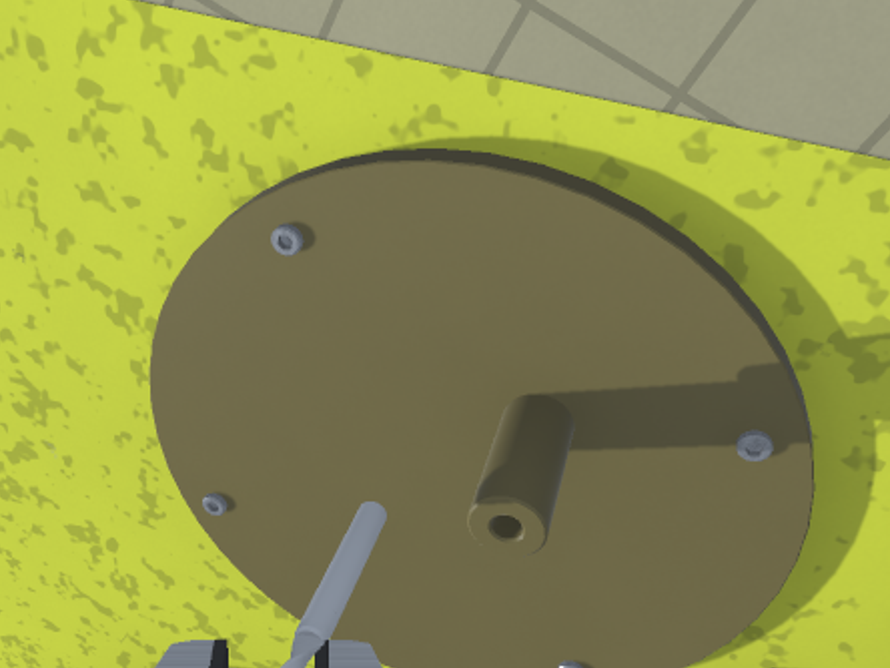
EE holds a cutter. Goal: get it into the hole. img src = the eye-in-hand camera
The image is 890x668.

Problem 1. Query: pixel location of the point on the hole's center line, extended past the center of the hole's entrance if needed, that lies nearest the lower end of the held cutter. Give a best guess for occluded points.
(502, 543)

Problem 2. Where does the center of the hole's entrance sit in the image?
(506, 528)

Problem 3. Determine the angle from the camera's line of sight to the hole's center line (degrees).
44°

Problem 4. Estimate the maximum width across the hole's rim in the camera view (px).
33 px

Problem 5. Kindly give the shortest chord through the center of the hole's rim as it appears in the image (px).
23 px

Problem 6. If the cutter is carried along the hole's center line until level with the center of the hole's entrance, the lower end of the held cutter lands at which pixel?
(379, 498)

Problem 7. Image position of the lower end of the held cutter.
(373, 511)

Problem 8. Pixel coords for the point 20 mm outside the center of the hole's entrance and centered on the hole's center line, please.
(475, 632)

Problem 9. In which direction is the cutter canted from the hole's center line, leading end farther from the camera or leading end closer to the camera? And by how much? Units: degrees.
farther, 7°

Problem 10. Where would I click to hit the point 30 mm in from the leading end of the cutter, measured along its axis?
(304, 651)

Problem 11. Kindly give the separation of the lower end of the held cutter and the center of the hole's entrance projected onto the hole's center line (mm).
3.1 mm

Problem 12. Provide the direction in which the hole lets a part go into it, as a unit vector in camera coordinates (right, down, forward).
[0.34, -0.58, 0.74]

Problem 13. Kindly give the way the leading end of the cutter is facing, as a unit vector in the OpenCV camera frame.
[0.32, -0.49, 0.81]
